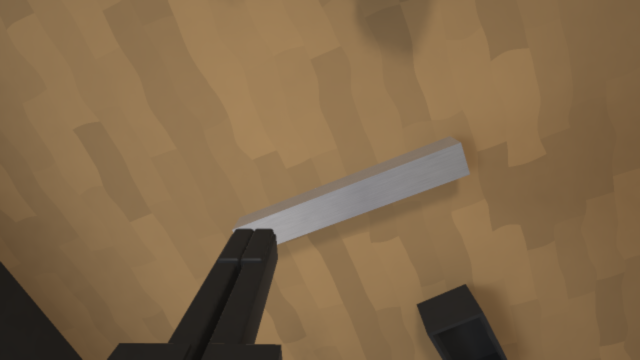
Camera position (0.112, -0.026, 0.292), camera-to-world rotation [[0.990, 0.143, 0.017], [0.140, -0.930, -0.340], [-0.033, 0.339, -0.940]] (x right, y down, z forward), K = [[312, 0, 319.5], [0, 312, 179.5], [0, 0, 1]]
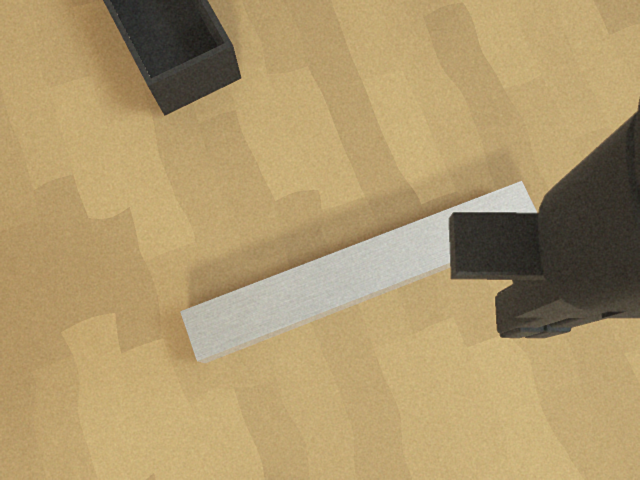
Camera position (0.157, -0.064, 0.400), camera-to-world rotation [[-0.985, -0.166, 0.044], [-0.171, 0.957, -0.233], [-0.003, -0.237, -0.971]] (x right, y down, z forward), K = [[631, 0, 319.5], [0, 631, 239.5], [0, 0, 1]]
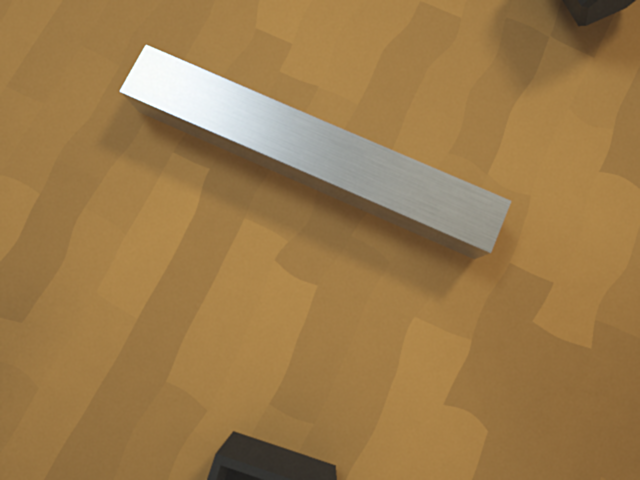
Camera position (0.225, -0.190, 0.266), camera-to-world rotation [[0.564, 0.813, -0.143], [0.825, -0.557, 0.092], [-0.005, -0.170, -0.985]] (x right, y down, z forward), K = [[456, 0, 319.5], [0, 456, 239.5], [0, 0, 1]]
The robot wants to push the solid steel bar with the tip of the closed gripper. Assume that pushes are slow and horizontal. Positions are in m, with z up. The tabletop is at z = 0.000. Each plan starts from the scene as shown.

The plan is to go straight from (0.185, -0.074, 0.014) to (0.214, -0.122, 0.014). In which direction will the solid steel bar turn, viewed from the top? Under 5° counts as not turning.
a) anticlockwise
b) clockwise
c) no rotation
b

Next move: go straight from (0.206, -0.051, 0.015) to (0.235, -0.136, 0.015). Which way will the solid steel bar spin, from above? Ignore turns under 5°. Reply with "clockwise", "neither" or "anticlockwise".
clockwise

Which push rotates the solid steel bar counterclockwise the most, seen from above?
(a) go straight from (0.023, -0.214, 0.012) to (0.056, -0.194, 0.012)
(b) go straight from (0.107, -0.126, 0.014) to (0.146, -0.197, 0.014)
(b)
